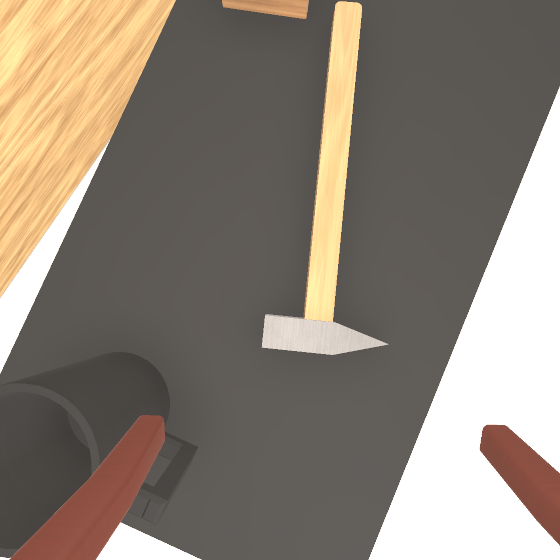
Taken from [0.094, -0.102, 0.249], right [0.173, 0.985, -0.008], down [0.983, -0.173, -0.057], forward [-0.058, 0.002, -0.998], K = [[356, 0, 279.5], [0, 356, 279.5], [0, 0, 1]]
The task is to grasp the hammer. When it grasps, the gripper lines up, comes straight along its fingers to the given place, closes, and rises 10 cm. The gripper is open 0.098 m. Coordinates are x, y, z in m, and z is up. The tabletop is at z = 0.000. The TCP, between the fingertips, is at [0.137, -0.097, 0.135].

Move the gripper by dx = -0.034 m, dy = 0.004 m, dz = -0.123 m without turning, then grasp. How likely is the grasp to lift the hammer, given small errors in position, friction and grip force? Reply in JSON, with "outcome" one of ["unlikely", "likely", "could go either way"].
{"outcome": "could go either way"}
